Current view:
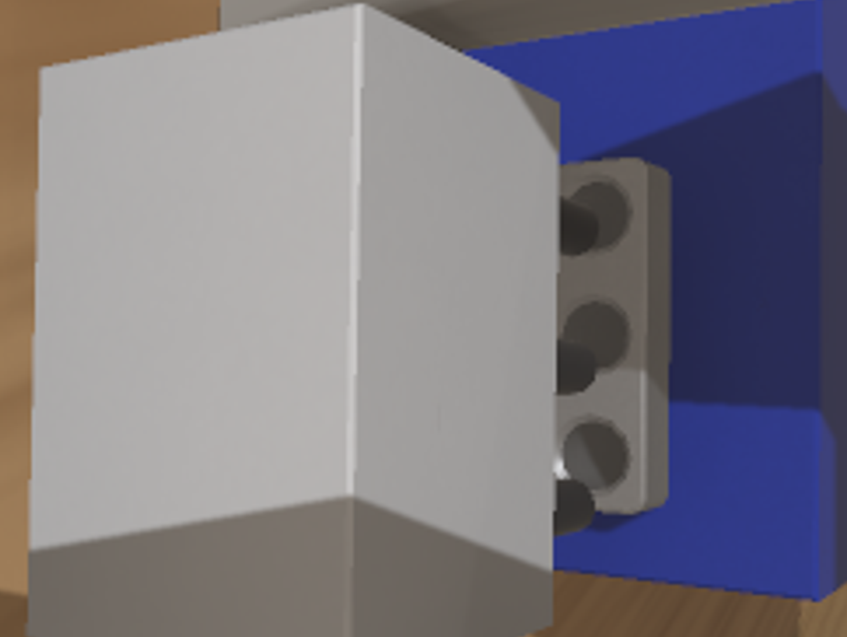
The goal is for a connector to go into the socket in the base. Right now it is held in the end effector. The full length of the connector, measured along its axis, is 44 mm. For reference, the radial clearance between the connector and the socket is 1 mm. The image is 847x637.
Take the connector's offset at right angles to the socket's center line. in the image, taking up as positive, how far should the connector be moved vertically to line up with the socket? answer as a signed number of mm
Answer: +3.0 mm
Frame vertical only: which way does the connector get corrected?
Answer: Toward the top
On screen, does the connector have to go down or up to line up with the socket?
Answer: Up
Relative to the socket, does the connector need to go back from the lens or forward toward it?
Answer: Back from the lens, 4.3 mm.
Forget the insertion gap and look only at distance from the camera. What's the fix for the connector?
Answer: Move it away from the camera.
